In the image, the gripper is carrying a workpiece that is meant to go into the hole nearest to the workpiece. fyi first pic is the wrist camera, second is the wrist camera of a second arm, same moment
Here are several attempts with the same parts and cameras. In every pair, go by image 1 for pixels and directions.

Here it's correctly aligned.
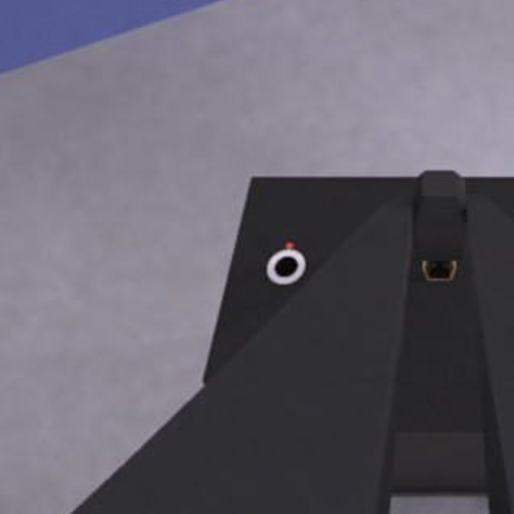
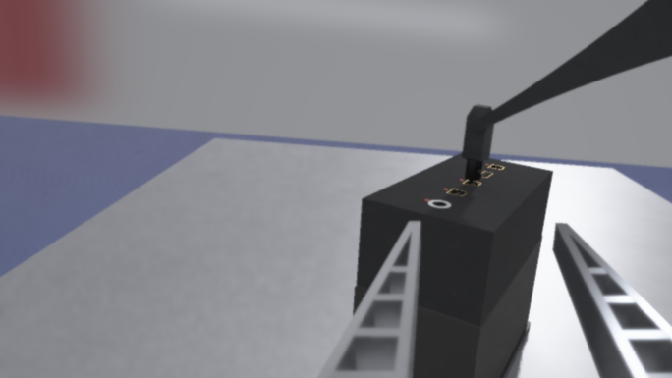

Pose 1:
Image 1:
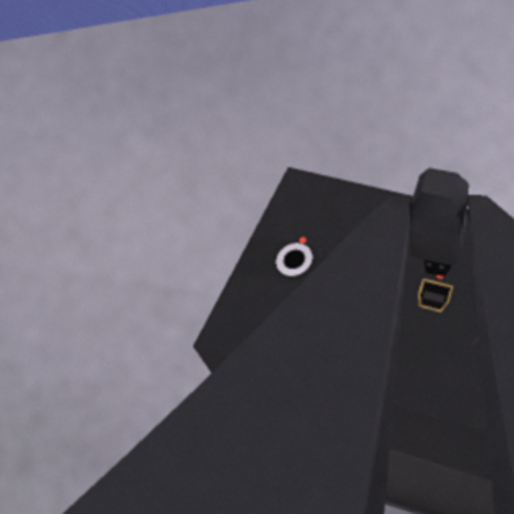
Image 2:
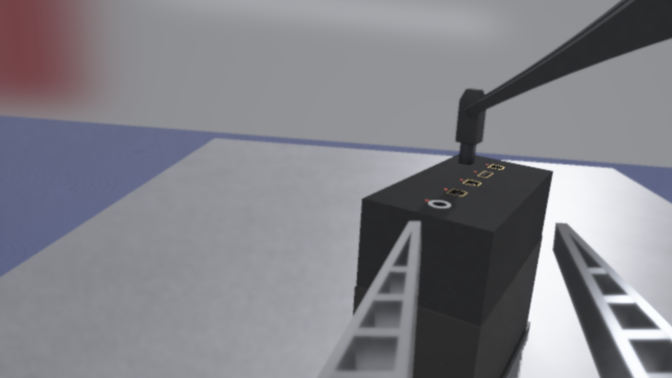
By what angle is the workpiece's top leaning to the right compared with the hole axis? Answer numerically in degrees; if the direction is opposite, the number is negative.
1
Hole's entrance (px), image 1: [434, 295]

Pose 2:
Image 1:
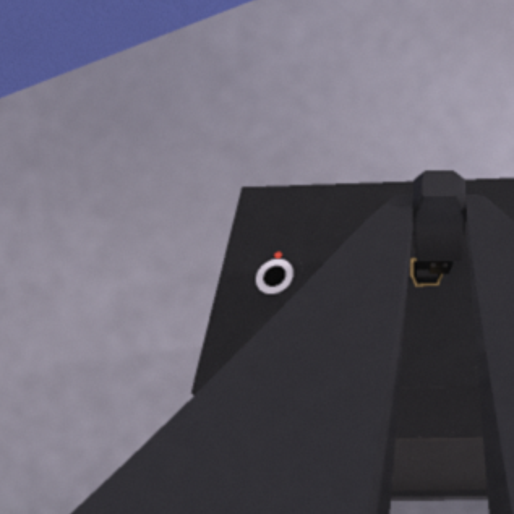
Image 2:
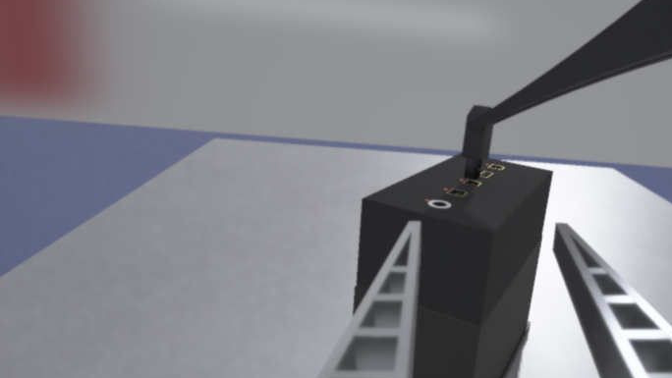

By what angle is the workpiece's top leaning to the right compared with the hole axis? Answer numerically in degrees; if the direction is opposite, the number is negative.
3
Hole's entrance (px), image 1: [427, 271]
